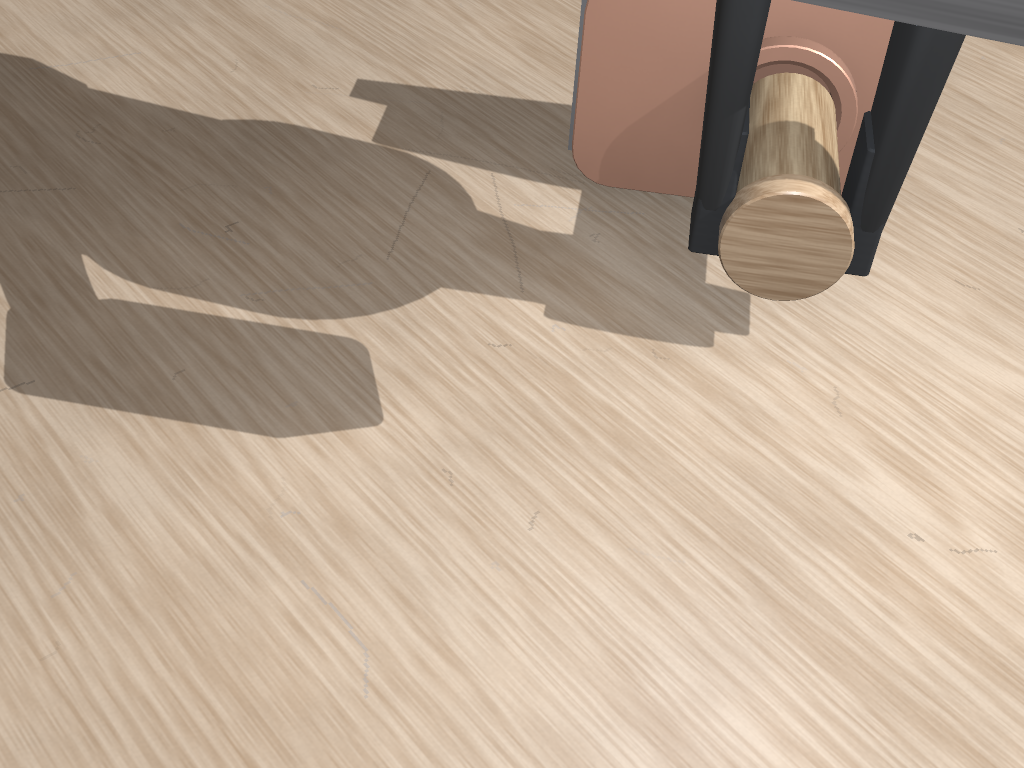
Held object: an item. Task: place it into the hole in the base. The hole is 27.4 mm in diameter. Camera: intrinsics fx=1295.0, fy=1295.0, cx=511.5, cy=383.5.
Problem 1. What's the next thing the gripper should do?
Move the item 1.1 mm left and 0.8 mm towards the camera. Then push it straight in.

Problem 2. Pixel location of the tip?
(784, 117)

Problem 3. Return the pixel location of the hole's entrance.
(780, 114)

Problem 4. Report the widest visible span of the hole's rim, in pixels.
106 px

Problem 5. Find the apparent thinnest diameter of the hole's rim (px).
91 px

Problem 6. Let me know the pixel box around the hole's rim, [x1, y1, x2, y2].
[727, 67, 833, 159]

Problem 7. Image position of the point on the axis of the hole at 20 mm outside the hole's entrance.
(780, 154)

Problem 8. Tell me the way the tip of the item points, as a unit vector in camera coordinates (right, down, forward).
[0.15, -0.66, 0.74]

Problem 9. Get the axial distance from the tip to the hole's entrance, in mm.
0.2 mm

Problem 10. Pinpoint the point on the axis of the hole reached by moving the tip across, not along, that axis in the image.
(780, 115)

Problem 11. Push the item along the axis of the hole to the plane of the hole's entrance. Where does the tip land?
(784, 117)

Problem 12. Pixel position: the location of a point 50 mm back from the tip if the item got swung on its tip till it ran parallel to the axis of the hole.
(785, 225)

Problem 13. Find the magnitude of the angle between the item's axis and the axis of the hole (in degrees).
0°
